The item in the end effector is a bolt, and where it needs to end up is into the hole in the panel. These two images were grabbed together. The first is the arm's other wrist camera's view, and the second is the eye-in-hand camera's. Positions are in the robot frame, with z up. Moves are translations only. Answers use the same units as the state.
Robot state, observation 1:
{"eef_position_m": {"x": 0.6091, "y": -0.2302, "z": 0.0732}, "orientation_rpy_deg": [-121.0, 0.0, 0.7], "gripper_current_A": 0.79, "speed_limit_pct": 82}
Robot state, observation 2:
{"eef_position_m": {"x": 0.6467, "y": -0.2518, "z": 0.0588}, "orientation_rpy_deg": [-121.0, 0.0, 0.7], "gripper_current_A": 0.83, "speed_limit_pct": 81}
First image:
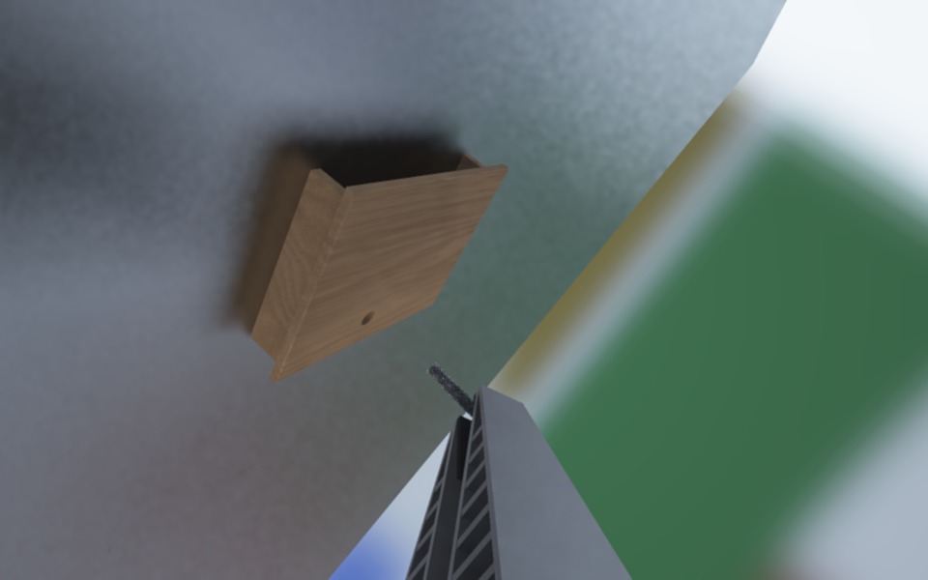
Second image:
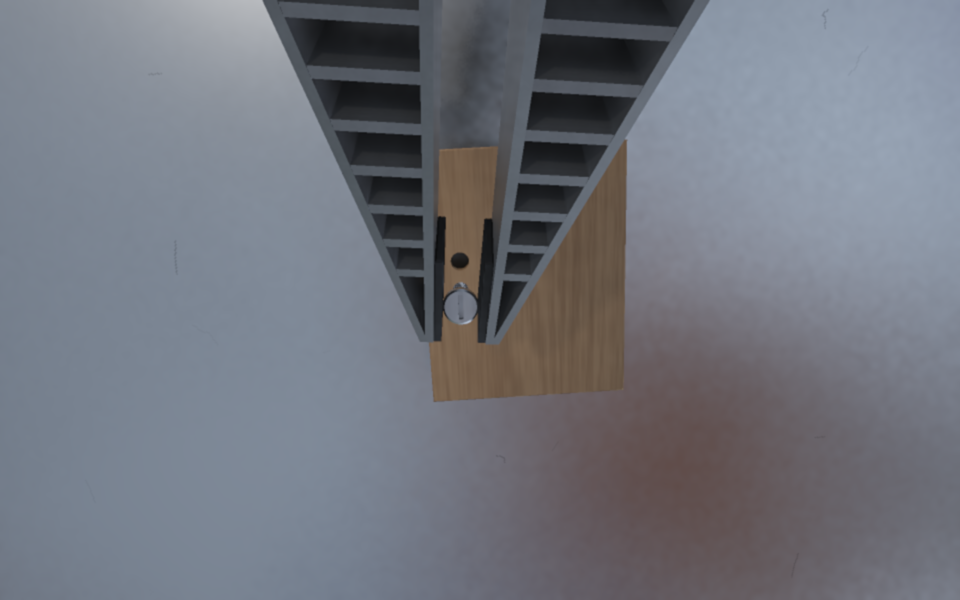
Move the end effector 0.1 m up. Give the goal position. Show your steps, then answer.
Now at {"x": 0.6467, "y": -0.2518, "z": 0.0588}
Move by {"x": 0.0000, "y": 0.0000, "z": 0.1000}
x: 0.6467 + 0.0000 = 0.6467
y: -0.2518 + 0.0000 = -0.2518
z: 0.0588 + 0.1000 = 0.1588
Answer: {"x": 0.6467, "y": -0.2518, "z": 0.1588}
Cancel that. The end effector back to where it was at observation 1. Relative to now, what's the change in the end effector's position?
{"x": -0.0376, "y": 0.0216, "z": 0.0144}
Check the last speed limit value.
81%
